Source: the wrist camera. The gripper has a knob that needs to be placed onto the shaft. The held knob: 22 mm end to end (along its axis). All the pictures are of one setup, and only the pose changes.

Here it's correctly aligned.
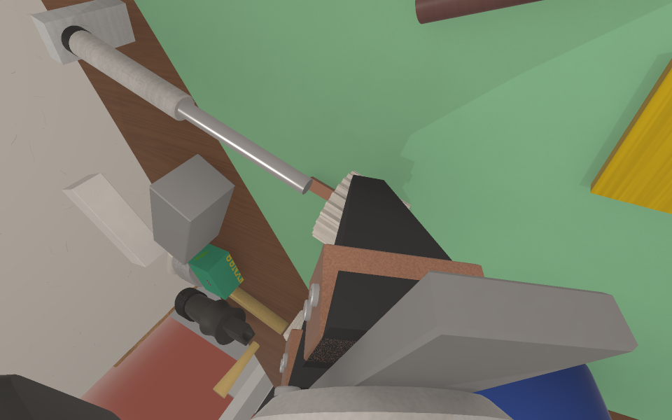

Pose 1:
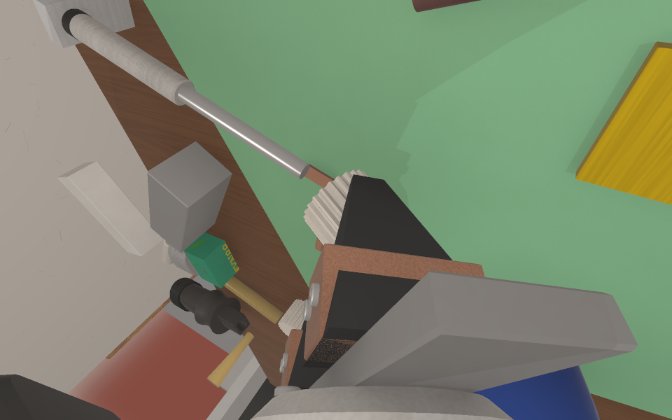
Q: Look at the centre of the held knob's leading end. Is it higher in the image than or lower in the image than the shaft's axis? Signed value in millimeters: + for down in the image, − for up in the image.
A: 2
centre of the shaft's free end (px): (304, 171)
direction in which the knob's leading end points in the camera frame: [-0.60, -0.73, 0.34]

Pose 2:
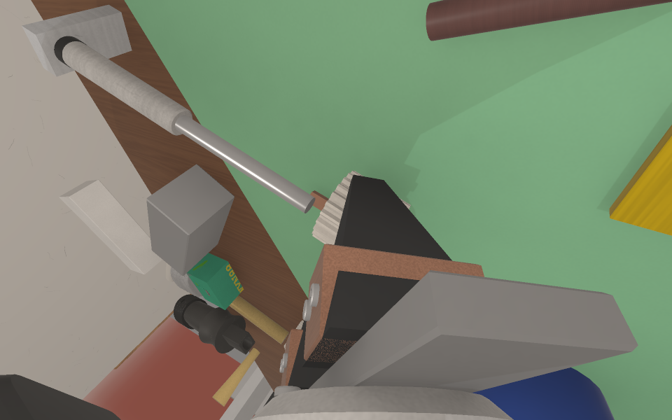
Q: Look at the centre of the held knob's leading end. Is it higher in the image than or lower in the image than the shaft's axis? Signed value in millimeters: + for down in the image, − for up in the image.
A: -5
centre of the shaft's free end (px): (310, 205)
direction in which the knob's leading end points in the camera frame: [-0.83, -0.53, 0.15]

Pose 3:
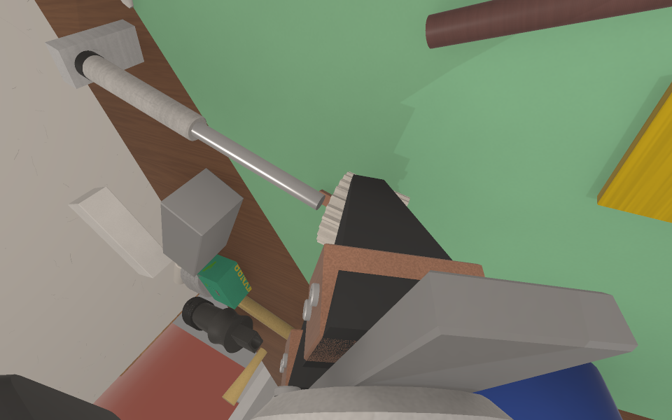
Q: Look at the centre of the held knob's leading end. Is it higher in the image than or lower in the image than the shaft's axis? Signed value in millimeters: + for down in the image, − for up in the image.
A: -1
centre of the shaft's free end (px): (320, 202)
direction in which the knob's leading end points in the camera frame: [-0.90, -0.41, 0.14]

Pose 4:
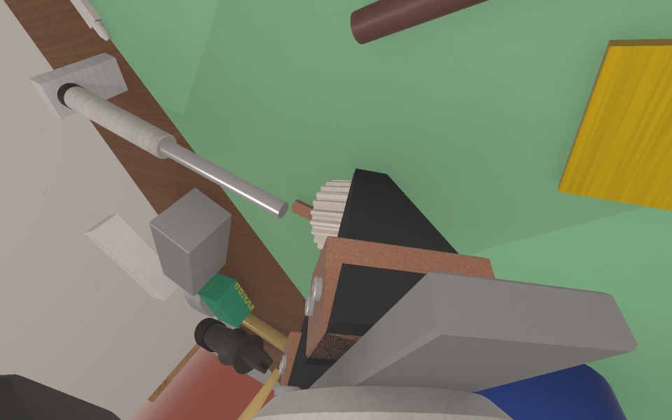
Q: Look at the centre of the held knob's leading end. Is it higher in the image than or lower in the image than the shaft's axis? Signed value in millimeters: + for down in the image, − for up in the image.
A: -6
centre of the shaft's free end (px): (283, 210)
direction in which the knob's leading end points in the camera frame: [-0.84, -0.07, 0.53]

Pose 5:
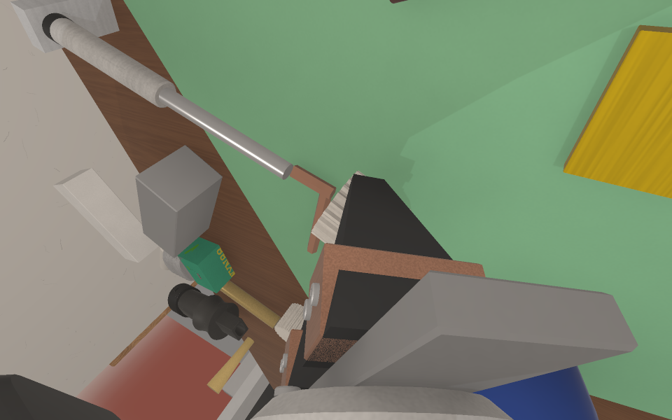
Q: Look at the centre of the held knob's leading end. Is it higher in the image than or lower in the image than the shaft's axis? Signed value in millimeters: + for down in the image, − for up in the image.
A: 0
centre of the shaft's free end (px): (287, 172)
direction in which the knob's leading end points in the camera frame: [-0.80, -0.60, 0.05]

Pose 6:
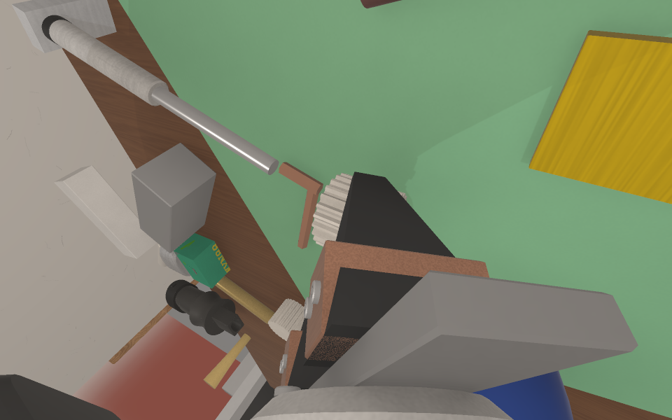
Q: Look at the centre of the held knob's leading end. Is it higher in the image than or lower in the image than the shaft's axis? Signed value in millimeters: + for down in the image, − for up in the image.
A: 1
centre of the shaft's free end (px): (273, 167)
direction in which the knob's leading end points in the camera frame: [-0.86, -0.33, 0.38]
